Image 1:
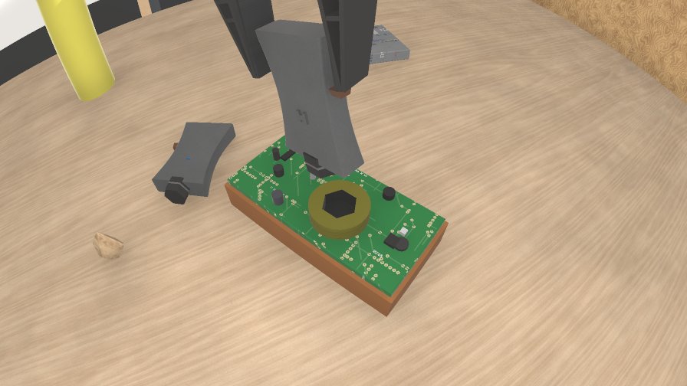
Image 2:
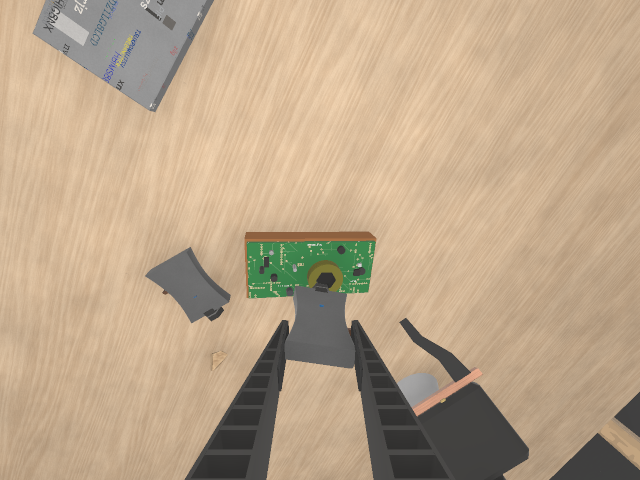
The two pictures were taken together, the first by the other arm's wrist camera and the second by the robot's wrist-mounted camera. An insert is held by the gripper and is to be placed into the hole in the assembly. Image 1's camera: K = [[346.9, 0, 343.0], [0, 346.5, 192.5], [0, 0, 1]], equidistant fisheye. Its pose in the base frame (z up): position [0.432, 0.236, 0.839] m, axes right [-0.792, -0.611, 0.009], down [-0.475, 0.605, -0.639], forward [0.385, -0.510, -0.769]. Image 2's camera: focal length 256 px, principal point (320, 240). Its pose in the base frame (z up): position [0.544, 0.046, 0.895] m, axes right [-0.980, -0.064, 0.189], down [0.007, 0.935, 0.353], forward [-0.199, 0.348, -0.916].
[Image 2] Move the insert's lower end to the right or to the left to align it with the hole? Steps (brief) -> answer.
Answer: Tip at (319, 291), hole at (326, 280)
Gap along the axis ≈ 18.6 mm
Pushed straight in, it lands at (315, 279)
Its miss has a component of 9.2 px to the left
Scale that way ≈ 1.17 px/mm
Offset = 9.2 / 1.17 = 7.9 mm
Answer: right
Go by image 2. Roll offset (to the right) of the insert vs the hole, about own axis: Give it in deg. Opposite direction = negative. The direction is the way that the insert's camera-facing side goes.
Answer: 7
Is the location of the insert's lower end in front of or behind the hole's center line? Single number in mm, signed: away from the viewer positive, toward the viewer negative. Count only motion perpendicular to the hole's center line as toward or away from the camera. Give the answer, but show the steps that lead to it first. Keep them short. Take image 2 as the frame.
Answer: Image 2: tip at (319, 291), hole at (326, 280)
Image 1: tip at (325, 167), hole at (339, 203)
Let g be the gap along the axis, d the offset away from image 2's camera, and s the offset to the right in image 2
s ≈ -7.9 mm
In image 2 it looks 5.9 mm out along the axis: 0.53 g + 0.84 d + 0.03 s = 5.9
In image 1 it looks 16.5 mm out along the axis: 0.62 g - 0.76 d - 0.21 s = 16.5
Solving: g = 18.5 mm, d = -4.4 mm
Answer: -4.4
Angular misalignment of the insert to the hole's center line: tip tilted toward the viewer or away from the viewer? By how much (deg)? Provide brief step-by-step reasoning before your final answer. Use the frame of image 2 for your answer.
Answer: Tip at (319, 291)
50 mm back along its center line: (319, 335)
If it were straight, that would be at (335, 335)
The difference has a component of 5.3 px toward the viewer
At about 1.29 px/mm, that's 5.3 / 1.29 = 4.1 mm
Its rear end leans asin(4.1 / 50) = 5° that way, so its tip points away from the viewer
Answer: away, 5°
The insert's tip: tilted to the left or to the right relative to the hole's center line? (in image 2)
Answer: right
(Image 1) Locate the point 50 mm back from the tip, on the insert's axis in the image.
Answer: (303, 65)
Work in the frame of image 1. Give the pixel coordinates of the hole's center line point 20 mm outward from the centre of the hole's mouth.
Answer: (339, 175)
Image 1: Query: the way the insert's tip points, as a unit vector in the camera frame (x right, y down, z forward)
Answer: [0.13, 0.72, 0.68]
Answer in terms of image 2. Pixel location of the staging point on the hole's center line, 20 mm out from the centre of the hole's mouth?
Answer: (331, 293)
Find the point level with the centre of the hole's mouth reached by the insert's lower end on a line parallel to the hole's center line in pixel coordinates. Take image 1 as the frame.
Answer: (326, 193)
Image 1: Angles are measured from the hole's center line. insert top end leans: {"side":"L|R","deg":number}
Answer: {"side":"L","deg":8}
